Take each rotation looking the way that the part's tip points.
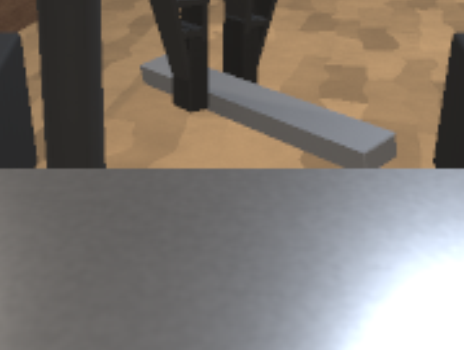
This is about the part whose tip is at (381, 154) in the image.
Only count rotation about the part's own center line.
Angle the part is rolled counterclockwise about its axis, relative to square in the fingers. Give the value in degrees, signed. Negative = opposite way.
-13
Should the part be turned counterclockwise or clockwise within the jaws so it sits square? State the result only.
counterclockwise
